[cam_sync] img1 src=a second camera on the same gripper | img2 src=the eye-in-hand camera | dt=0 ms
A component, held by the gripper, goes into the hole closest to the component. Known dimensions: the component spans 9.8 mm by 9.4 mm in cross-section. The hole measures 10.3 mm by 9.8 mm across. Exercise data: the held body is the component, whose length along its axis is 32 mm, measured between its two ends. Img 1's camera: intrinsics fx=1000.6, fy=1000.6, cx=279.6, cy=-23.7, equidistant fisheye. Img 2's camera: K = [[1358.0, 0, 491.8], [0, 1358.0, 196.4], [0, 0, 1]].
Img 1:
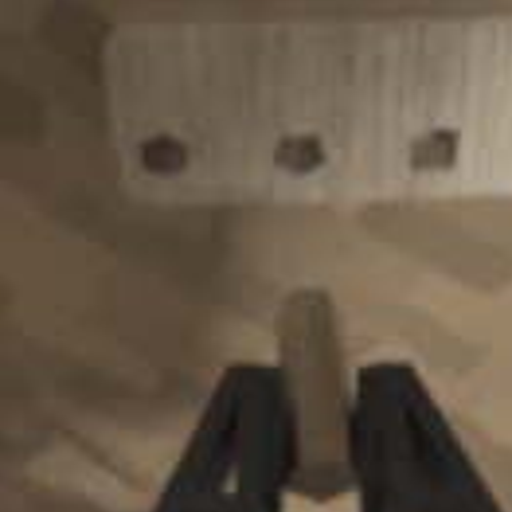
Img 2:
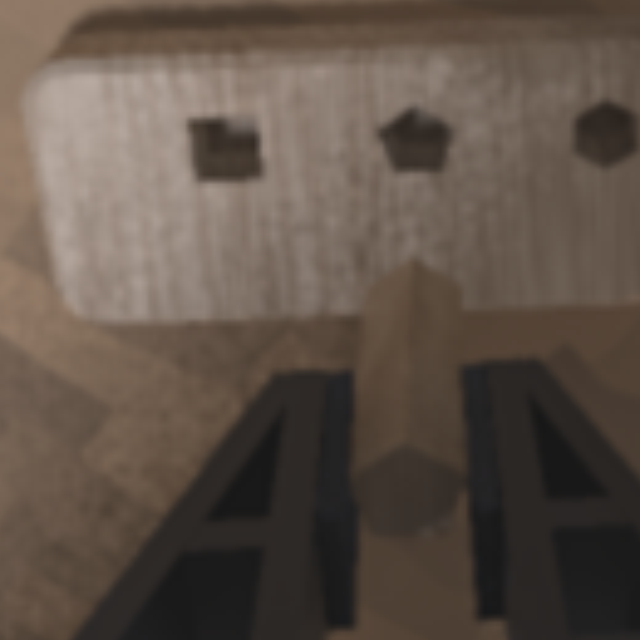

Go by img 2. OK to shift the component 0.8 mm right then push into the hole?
Not yet. That move goes the wrong way. Shift the component 0.8 mm left. Then guide it straight in.
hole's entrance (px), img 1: [299, 154]
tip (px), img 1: [309, 309]
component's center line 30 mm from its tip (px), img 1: [322, 466]
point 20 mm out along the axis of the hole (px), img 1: [305, 220]
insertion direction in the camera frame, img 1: [-0.03, -0.41, 0.91]
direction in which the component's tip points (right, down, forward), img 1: [-0.03, -0.41, 0.91]
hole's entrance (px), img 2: [416, 142]
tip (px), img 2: [415, 301]
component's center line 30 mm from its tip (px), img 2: [408, 476]
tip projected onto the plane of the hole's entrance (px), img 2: [422, 145]
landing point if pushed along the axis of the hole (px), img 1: [295, 152]
